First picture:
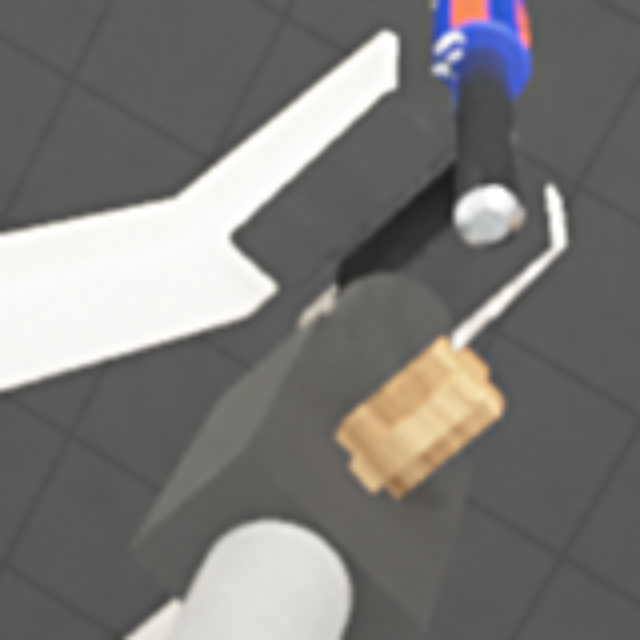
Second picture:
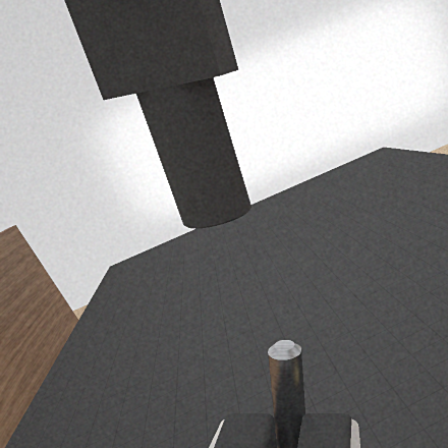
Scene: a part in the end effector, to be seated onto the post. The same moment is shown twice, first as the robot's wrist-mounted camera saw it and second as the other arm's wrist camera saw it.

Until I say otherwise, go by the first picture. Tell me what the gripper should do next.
Tilt the part's rear end 8° to the right and 7° away from the viewer, pivoting on its leading end. Move the part 0.81 cm to the right and 0.25 cm away from the viewer. Then push it straight on.
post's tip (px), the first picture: [489, 224]
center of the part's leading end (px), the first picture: [390, 333]
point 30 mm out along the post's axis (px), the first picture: [497, 398]
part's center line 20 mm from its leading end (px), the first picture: [342, 442]
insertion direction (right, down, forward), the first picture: [0.00, -0.41, 0.91]
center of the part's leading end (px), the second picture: [218, 216]
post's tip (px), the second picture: [284, 345]
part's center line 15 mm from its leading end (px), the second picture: [183, 110]
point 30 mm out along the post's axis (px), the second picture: [270, 171]
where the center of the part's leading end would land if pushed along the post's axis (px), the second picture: [236, 358]
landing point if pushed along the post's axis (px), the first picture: [397, 198]

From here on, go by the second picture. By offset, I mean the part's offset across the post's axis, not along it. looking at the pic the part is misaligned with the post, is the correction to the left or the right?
to the right

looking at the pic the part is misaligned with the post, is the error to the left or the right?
to the left
